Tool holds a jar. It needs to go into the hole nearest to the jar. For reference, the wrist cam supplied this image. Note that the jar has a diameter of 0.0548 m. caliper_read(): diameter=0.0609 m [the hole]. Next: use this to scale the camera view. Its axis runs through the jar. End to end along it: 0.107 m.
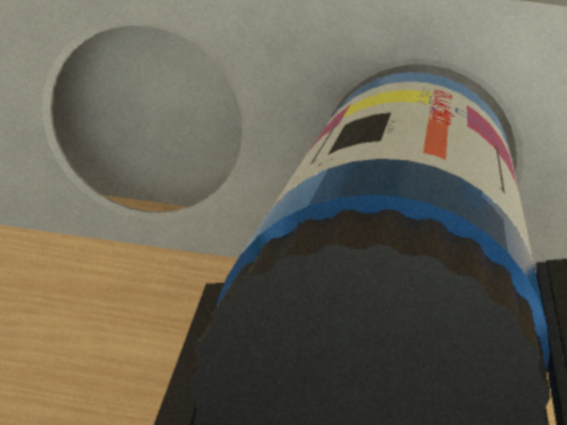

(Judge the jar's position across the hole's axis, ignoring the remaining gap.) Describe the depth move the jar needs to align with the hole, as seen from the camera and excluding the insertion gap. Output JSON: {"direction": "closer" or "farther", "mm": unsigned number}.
{"direction": "farther", "mm": 4.1}
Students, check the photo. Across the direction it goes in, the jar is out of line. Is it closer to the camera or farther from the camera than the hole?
Closer
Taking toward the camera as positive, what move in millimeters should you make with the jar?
-4.1 mm
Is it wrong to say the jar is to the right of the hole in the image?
Yes
